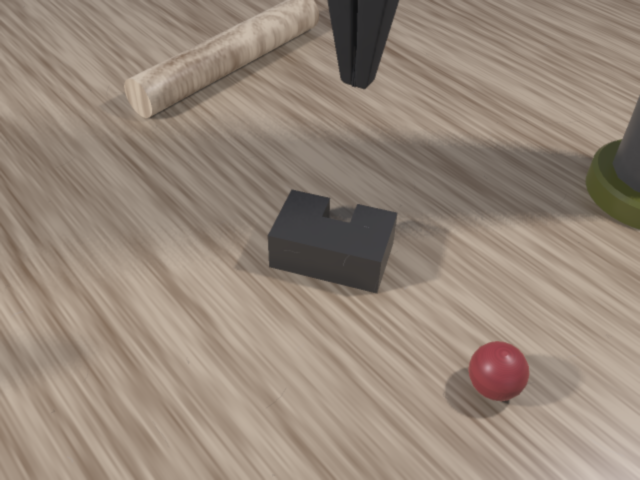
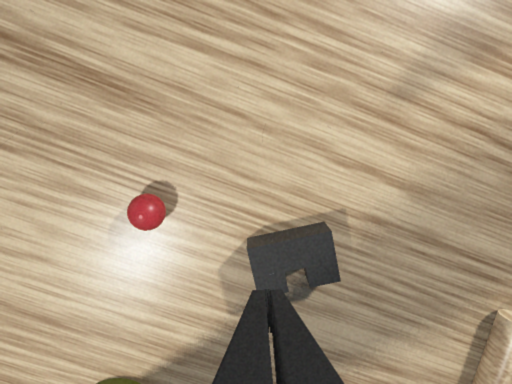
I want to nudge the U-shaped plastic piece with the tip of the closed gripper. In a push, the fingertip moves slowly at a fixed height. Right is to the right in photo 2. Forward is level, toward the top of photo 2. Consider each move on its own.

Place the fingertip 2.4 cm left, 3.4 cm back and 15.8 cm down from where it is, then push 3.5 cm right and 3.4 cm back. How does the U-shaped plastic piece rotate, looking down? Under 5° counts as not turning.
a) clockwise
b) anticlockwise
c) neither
b

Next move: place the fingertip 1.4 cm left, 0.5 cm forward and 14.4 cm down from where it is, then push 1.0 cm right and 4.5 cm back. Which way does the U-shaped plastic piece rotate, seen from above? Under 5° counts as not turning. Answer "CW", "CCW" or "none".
CCW

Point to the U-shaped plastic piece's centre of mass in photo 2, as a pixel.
(291, 257)

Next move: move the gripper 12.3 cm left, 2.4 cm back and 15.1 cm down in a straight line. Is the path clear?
Yes.

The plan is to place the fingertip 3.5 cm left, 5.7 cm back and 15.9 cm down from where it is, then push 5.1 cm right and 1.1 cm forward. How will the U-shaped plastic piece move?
It slides along with almost no turn.

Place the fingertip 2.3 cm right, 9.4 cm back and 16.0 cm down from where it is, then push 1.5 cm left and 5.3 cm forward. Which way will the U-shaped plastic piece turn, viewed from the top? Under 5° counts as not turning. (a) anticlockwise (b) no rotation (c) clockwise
c

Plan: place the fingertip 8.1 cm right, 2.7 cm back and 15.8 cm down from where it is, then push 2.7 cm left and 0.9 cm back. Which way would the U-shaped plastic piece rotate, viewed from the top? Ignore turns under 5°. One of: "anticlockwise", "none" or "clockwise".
none

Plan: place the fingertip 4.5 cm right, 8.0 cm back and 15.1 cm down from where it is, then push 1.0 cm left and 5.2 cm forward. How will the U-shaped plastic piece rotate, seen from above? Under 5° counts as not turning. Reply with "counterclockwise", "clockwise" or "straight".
counterclockwise

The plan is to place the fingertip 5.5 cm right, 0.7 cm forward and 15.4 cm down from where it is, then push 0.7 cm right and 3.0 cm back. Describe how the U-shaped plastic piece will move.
It slides, and turns clockwise by about 15° (seen from above).

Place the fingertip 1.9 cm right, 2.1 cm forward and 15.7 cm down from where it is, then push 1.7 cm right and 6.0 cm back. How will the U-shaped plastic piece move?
It slides, and turns clockwise by about 15° (seen from above).

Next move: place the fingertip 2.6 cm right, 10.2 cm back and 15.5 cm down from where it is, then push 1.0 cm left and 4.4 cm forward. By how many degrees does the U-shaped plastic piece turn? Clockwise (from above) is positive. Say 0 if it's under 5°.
18

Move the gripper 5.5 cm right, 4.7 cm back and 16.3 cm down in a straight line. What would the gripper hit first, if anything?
The U-shaped plastic piece
